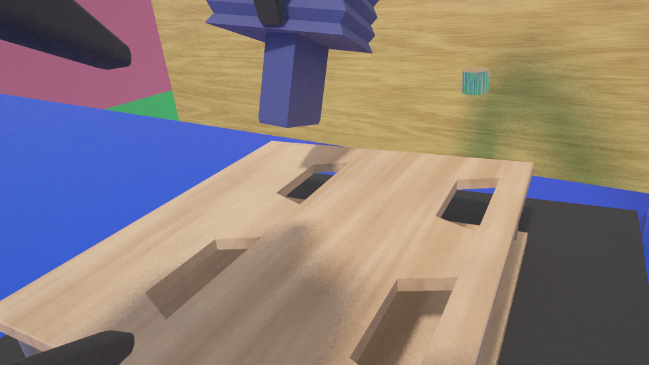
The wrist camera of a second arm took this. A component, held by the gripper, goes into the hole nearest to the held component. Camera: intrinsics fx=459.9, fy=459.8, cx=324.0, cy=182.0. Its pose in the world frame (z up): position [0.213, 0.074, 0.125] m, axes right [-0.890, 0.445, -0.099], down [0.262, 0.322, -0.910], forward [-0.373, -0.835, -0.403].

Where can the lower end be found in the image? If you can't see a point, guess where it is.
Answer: [288, 123]
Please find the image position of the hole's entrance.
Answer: [310, 179]
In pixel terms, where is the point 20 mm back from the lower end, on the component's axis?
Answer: [294, 65]
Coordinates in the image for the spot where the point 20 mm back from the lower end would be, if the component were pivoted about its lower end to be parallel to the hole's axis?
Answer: [281, 65]
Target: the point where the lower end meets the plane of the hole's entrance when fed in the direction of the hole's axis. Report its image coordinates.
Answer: [296, 177]
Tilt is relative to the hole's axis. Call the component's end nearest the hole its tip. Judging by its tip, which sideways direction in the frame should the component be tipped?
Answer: Right
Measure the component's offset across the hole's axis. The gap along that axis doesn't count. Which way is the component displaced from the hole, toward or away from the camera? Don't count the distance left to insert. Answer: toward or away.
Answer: away
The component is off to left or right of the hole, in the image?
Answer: Left
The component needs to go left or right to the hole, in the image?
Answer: Right
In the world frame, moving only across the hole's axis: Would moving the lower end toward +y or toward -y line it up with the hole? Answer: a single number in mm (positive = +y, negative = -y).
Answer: 5.3
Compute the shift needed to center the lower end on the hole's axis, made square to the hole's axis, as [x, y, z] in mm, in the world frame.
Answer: [-3.5, 5.3, 0.0]
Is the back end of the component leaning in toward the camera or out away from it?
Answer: away
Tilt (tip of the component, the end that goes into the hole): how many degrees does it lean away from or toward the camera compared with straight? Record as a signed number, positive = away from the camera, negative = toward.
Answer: -12°
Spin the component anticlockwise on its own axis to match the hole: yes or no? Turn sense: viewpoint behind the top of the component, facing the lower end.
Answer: no
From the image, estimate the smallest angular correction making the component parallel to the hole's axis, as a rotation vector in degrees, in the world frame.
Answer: [-6, 17, 0]
